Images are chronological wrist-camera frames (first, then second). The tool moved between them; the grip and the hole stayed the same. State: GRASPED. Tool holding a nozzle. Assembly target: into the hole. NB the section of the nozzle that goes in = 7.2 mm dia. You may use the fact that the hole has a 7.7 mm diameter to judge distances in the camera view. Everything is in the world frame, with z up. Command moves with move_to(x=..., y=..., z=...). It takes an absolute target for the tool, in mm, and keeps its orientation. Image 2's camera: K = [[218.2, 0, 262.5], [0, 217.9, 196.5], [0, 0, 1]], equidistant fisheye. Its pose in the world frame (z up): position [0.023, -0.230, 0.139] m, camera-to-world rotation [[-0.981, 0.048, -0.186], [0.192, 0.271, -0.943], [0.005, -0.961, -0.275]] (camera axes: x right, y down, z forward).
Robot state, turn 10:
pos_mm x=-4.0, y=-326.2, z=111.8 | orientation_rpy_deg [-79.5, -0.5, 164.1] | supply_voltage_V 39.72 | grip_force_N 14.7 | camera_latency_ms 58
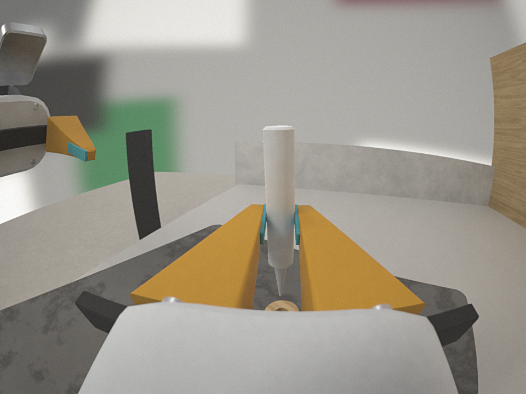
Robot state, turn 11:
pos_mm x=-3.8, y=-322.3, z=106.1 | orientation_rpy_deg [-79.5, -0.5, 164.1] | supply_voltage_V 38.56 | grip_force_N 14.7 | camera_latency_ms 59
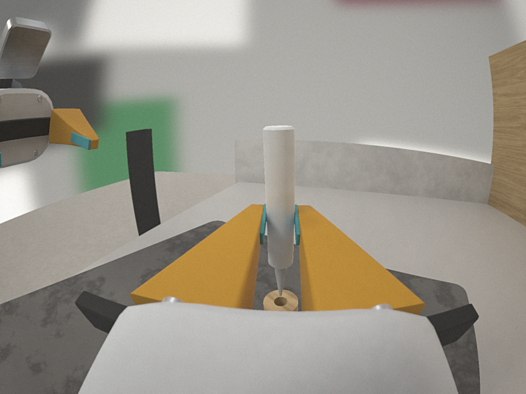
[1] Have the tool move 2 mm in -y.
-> move_to(x=-3.8, y=-324.3, z=106.1)
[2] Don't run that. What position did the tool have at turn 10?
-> x=-4.0, y=-326.2, z=111.8
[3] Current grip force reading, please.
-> 14.7 N
